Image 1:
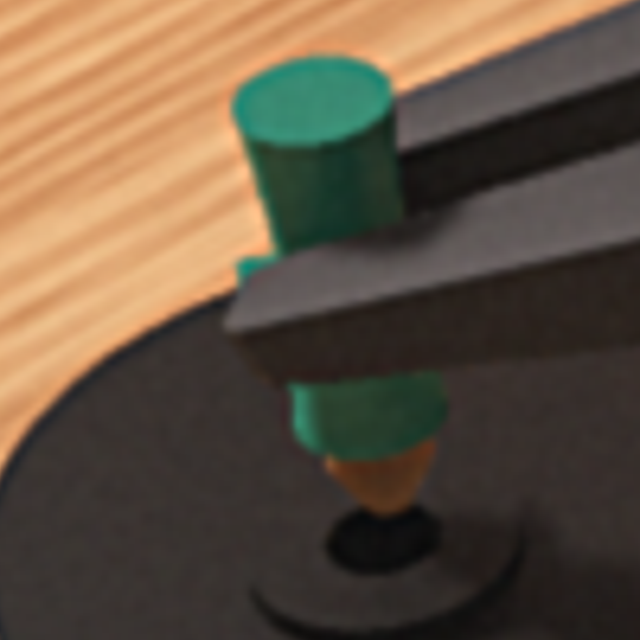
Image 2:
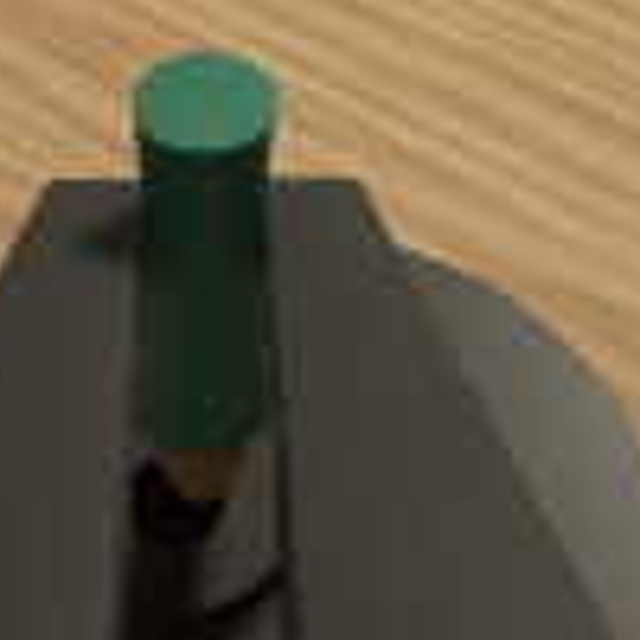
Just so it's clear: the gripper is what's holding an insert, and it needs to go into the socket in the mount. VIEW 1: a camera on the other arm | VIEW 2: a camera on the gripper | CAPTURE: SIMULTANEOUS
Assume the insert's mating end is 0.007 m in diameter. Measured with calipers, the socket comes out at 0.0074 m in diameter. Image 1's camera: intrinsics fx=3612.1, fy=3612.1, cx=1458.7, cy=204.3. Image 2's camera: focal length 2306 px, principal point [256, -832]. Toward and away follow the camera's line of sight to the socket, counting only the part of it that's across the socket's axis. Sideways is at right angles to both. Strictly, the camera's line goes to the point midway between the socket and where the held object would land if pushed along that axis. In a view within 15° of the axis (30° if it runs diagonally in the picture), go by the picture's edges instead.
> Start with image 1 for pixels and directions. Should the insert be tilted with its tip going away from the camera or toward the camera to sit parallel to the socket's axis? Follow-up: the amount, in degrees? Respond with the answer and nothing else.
0°
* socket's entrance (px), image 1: [384, 537]
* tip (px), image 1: [389, 498]
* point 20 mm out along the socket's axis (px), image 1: [338, 302]
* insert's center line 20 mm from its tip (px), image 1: [343, 261]
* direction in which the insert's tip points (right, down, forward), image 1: [-0.03, 0.81, 0.59]
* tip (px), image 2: [202, 483]
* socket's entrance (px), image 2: [171, 499]
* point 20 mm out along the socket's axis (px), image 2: [171, 272]
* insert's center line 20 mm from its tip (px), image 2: [203, 254]
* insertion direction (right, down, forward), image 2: [-0.01, 0.95, 0.30]
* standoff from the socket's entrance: 1.6 mm
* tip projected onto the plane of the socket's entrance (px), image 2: [202, 500]
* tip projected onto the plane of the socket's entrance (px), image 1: [392, 515]
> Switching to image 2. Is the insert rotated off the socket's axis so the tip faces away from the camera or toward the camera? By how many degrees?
0°
